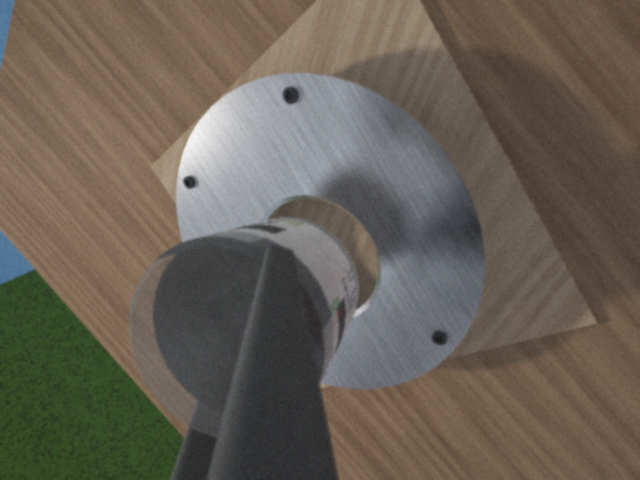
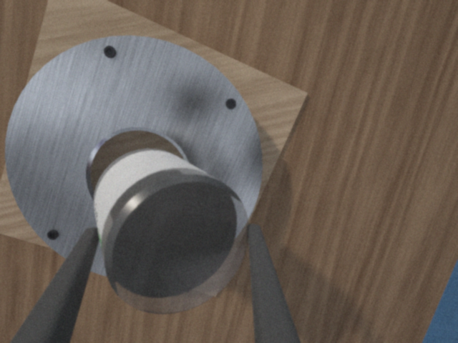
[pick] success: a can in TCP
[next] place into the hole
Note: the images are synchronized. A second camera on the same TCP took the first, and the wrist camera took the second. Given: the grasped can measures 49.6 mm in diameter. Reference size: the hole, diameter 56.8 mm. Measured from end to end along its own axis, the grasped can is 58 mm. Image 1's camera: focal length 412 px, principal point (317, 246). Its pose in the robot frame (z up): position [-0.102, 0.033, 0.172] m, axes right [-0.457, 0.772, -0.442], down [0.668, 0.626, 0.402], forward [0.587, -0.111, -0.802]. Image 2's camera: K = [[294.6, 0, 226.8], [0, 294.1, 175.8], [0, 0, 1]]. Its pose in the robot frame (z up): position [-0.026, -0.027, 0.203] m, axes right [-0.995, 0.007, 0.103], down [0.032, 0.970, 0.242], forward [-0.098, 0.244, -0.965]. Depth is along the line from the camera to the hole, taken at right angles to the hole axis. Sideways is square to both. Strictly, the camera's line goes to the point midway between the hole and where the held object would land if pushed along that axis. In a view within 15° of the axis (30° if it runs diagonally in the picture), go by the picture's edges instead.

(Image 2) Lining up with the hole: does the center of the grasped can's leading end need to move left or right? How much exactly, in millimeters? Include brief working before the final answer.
Leading end at (148, 197), hole at (139, 179)
Gap along the axis ≈ 30.8 mm
Pushed straight in, it lands at (156, 181)
Its miss has a component of 15.4 px right
Scale that way ≈ 1.73 px/mm
Offset = 15.4 / 1.73 = 8.9 mm
Answer: 8.9 mm left
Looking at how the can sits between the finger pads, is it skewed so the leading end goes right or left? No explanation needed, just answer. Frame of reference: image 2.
left
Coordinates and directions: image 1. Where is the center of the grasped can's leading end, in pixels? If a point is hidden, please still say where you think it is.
(291, 284)
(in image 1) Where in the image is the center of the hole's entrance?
(314, 261)
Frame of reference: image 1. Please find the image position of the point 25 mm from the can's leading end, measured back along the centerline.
(267, 304)
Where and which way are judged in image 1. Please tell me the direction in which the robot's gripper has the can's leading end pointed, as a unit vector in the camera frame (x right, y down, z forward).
[0.24, -0.15, 0.96]
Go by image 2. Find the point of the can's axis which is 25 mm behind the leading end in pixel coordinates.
(161, 215)
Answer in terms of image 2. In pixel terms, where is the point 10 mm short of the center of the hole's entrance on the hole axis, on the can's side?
(136, 183)
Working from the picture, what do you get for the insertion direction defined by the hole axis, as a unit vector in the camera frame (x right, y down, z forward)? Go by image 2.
[-0.10, -0.24, 0.96]
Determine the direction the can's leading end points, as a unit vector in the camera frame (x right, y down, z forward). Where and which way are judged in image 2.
[-0.45, -0.23, 0.86]
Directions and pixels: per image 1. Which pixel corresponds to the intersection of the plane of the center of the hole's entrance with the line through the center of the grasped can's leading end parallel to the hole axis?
(327, 250)
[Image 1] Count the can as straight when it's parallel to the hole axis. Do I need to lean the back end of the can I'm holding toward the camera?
No.
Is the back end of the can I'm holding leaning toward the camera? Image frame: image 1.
Yes.
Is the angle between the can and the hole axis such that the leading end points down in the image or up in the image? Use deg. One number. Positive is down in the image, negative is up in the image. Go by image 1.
2
